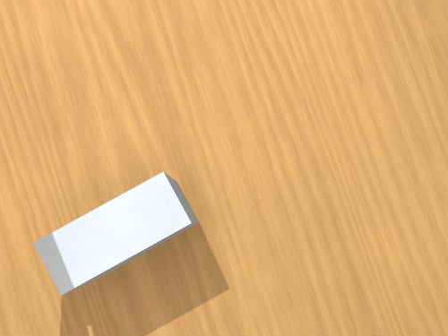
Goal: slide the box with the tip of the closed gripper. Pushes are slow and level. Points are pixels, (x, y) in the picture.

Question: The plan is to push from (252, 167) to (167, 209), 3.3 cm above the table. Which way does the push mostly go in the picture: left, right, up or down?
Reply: left

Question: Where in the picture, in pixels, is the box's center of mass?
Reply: (126, 231)

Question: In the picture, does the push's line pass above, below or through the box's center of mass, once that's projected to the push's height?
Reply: Through it

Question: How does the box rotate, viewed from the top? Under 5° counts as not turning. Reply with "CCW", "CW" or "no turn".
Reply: no turn
